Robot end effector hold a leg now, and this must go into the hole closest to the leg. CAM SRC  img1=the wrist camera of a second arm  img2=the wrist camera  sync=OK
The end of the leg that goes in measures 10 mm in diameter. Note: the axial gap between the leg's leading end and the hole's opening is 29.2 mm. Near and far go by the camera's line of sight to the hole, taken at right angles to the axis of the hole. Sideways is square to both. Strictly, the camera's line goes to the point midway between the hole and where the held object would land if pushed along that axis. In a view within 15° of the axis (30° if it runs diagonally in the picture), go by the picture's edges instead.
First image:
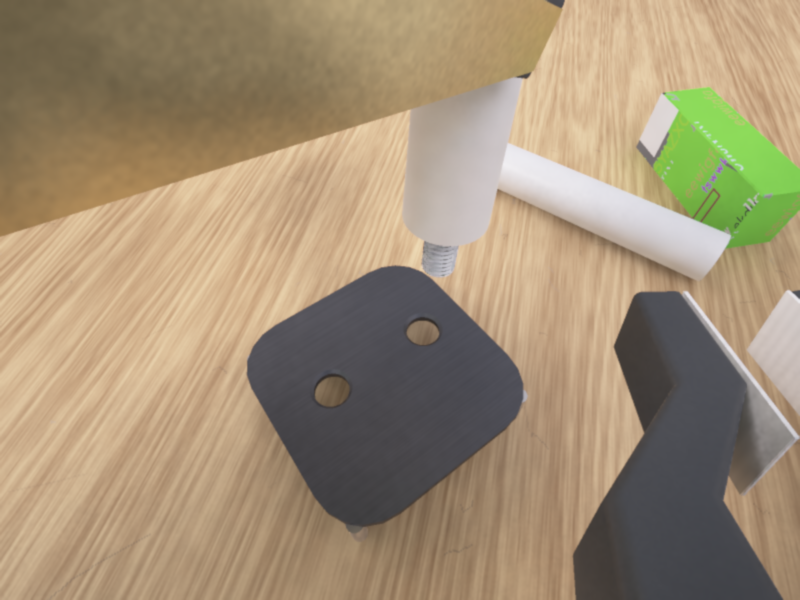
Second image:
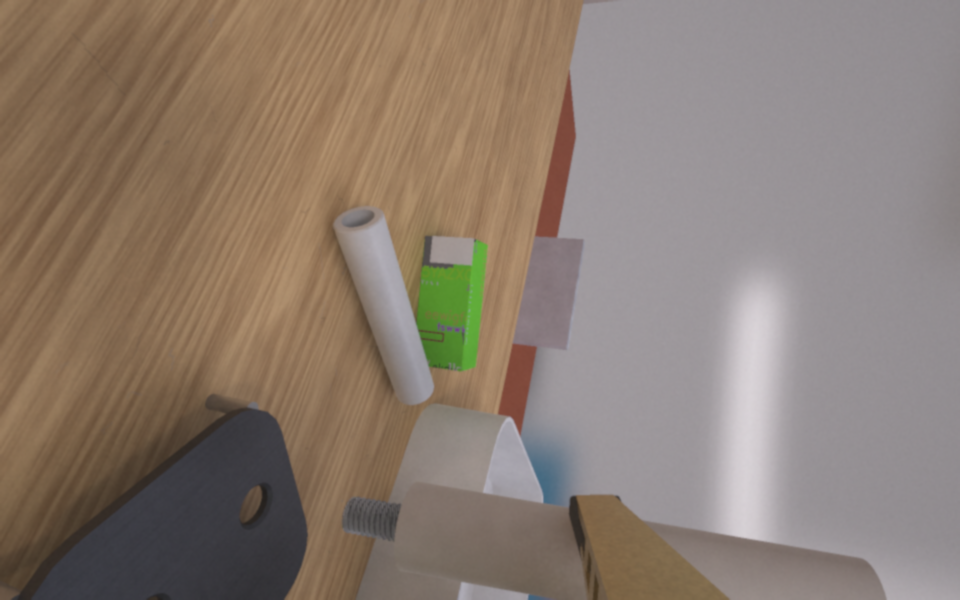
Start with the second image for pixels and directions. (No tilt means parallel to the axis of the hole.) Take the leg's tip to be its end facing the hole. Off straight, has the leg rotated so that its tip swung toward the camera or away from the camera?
Toward the camera
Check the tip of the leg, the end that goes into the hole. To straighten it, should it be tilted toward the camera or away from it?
Away from it
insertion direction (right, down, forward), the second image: [-0.94, -0.09, 0.33]
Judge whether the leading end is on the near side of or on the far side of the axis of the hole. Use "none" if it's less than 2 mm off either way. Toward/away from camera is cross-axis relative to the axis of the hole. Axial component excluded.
far side
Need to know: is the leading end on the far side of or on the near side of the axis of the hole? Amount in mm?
far side, 2 mm
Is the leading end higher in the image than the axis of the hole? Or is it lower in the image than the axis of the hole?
higher
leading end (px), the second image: [349, 513]
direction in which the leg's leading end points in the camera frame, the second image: [-0.96, -0.04, 0.26]
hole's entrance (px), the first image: [422, 329]
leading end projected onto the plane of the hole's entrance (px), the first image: [433, 320]
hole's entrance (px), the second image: [256, 505]
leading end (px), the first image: [437, 266]
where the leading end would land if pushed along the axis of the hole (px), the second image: [268, 491]
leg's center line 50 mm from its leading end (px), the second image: [521, 544]
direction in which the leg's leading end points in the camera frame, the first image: [-0.04, 0.63, 0.77]
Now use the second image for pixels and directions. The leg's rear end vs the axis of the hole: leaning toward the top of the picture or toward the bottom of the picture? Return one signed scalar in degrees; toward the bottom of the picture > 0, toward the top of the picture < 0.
-4
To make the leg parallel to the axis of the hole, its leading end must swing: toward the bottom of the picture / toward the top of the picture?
up
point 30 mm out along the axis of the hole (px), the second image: [342, 530]
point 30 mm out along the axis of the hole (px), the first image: [425, 274]
